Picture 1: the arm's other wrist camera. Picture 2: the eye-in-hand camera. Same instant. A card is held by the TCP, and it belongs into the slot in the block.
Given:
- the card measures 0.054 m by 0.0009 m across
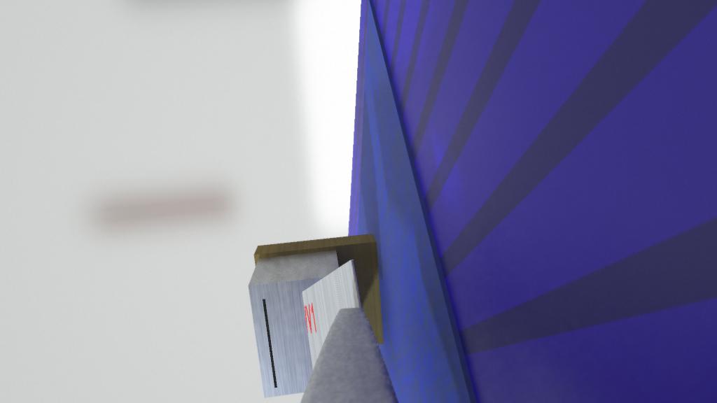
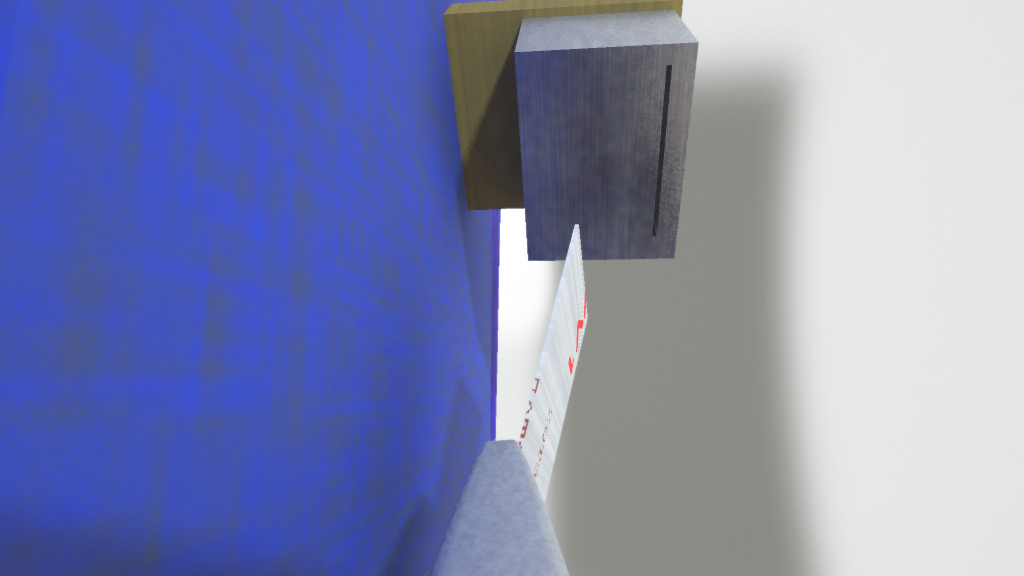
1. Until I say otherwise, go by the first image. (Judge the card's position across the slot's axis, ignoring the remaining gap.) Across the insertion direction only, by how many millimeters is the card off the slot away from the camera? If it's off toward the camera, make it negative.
-21 mm
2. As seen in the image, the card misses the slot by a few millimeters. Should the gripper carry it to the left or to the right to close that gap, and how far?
To the left, 21 mm
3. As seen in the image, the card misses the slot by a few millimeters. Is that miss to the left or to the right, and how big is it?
To the right, 21 mm
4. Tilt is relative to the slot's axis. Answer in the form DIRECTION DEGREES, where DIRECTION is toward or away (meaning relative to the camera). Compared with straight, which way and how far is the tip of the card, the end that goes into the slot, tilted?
away 31
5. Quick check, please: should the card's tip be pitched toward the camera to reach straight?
Yes
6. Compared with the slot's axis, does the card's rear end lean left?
no
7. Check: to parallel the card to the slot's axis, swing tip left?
no
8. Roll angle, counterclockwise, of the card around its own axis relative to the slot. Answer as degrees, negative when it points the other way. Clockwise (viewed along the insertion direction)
0
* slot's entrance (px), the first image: (270, 344)
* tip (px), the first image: (311, 351)
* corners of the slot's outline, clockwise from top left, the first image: (262, 300), (265, 300), (277, 386), (274, 386)
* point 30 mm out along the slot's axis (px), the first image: (263, 378)
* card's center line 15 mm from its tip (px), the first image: (317, 352)
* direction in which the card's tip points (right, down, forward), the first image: [-0.29, 0.31, 0.91]
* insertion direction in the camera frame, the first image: [-0.11, -0.20, 0.97]
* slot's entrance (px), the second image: (661, 158)
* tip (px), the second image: (582, 277)
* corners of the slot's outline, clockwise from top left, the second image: (666, 68), (671, 68), (656, 234), (652, 234)
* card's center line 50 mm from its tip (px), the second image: (537, 464)
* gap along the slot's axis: 0.038 m
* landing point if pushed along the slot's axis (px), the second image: (579, 209)
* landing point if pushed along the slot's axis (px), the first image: (311, 312)
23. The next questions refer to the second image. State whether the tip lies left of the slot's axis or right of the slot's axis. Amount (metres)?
left, 0.027 m
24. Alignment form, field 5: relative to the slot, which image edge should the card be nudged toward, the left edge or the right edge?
Right edge
